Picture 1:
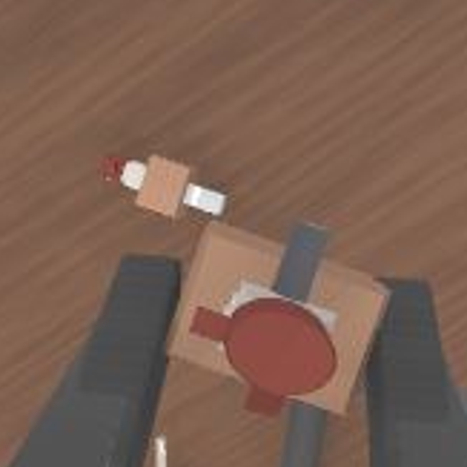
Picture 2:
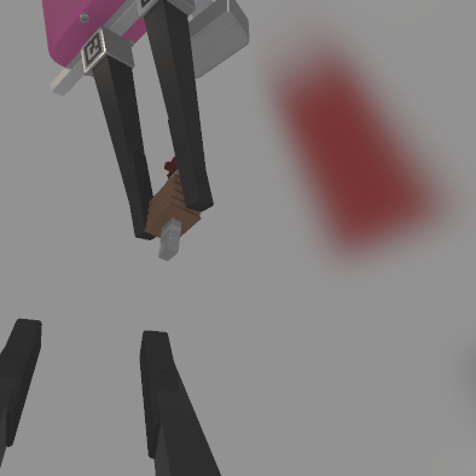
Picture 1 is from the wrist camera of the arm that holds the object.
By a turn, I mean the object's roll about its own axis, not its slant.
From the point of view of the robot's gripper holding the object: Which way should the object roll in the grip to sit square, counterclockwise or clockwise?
counterclockwise
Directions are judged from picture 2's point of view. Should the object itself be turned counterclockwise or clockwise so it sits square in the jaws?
clockwise
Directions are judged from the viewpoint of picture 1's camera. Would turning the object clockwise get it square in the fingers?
no
